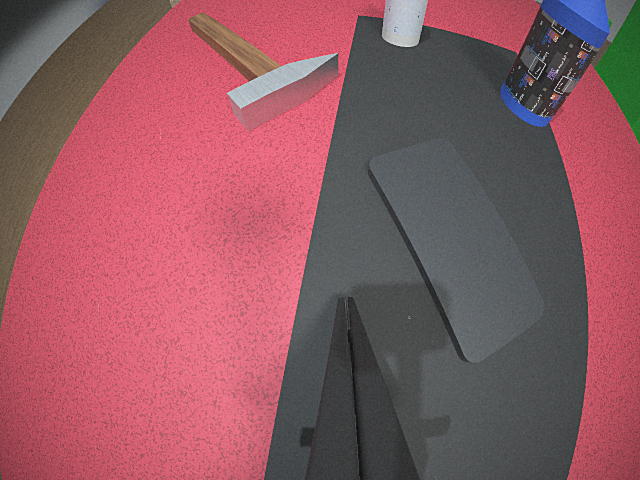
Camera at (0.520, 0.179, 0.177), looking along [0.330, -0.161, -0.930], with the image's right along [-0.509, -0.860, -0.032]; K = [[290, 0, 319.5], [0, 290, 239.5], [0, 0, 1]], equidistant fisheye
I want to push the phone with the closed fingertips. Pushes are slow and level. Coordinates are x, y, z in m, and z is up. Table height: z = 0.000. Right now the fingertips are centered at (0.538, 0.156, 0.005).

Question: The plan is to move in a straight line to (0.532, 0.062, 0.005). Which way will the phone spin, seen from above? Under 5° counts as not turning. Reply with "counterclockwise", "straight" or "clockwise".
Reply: straight

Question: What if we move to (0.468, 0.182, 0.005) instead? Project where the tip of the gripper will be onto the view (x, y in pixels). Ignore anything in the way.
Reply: (370, 424)

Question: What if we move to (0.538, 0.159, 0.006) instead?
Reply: (342, 304)

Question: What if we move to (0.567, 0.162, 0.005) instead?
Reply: (313, 268)
